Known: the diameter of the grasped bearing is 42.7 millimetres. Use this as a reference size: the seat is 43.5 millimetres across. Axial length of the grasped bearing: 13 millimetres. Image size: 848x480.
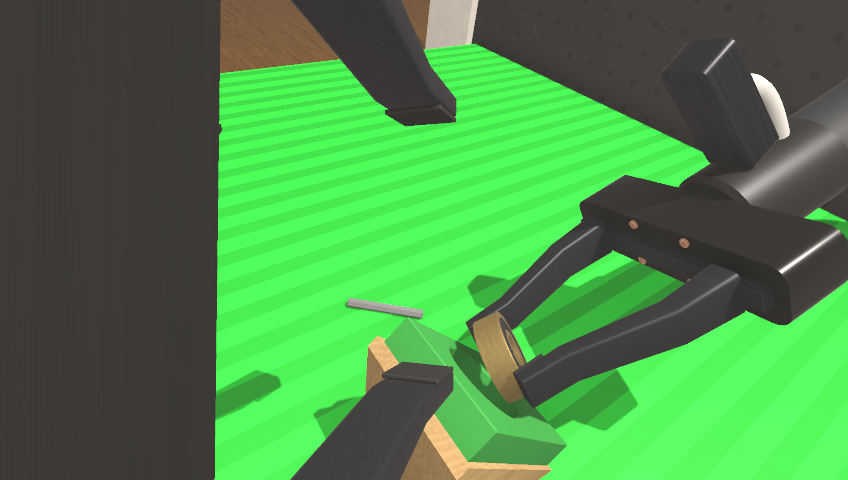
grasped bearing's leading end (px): [492, 361]
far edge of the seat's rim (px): [489, 374]
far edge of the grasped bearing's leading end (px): [498, 356]
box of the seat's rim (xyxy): [450, 347, 517, 417]
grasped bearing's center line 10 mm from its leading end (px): [510, 353]
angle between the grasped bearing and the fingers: 21.4°
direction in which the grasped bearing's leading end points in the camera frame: [-0.87, 0.45, 0.20]
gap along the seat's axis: 0.77 cm
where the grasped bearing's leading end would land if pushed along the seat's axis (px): [481, 372]
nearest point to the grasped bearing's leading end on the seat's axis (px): [494, 369]
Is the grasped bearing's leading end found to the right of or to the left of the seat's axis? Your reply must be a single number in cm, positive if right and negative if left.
-0.34
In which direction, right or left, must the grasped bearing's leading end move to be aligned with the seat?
right
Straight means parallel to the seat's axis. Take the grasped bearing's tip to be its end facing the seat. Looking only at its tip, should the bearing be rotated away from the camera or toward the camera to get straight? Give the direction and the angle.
Toward the camera, 2.4°
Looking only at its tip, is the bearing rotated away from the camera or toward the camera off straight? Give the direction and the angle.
Away from the camera, 2.4°
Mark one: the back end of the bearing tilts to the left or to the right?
right
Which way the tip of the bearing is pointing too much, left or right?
It points too much to the left.
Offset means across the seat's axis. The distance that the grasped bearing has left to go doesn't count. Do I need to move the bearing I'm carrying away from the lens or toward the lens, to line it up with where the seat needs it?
I need to move it toward the lens.
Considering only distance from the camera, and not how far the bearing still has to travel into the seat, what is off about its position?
It is too far from the camera
